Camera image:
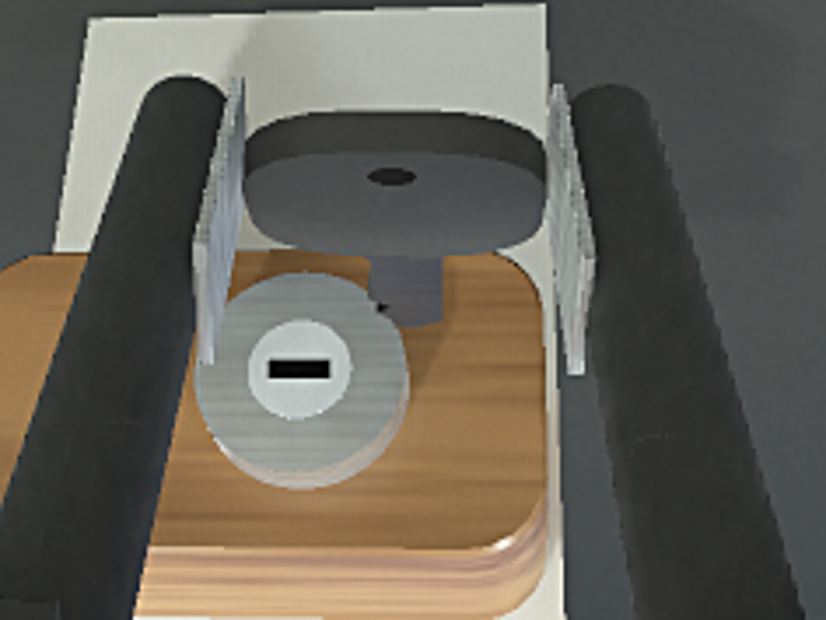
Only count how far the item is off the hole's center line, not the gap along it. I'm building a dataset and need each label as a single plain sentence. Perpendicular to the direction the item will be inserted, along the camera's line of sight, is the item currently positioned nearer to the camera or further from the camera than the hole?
It is positioned nearer to the camera.

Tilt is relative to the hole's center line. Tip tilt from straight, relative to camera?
9° away from the camera.

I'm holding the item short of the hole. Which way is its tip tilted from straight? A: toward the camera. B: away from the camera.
B

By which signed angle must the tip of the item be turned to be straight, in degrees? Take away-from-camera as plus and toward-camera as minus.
-9°

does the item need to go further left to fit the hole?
yes

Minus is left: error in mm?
14.6 mm
